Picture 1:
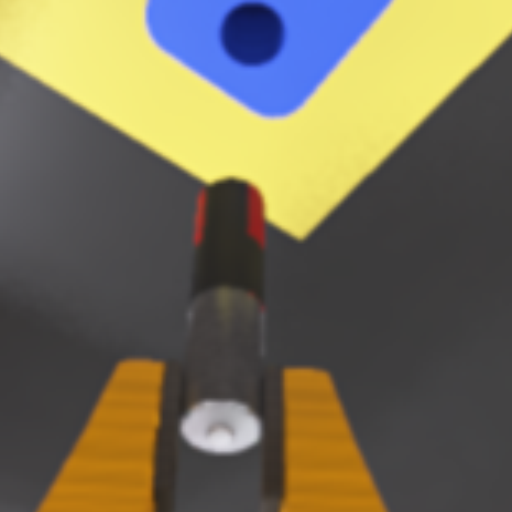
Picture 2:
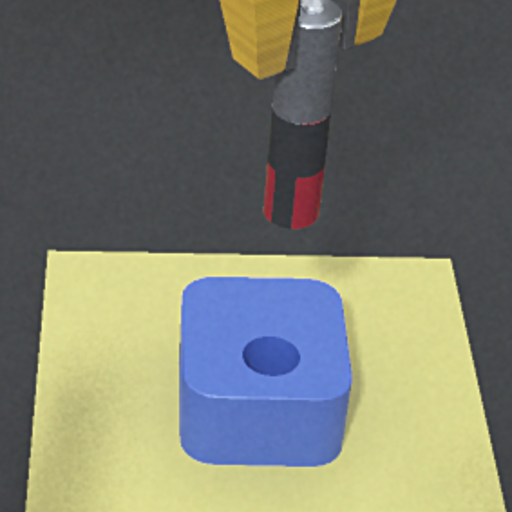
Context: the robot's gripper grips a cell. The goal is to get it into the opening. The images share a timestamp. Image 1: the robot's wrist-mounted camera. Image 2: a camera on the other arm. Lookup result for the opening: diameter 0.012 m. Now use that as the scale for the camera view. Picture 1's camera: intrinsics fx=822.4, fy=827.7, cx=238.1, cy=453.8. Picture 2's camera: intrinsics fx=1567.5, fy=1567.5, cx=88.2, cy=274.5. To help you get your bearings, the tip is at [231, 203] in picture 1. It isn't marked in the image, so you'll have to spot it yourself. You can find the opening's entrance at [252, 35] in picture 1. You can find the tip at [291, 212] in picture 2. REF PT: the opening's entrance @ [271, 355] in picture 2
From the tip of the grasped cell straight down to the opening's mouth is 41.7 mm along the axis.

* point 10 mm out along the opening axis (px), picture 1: [251, 65]
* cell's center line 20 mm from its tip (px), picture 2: [300, 125]
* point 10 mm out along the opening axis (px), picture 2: [274, 320]
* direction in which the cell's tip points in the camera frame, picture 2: [0.00, 0.76, 0.65]
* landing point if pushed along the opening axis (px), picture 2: [274, 372]
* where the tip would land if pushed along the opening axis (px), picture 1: [238, 57]
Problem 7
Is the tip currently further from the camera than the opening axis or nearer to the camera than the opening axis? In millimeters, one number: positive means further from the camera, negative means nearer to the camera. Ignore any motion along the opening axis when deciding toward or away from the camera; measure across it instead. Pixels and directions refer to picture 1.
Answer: 4
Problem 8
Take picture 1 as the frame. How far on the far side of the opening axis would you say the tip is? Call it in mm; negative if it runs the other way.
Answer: 4
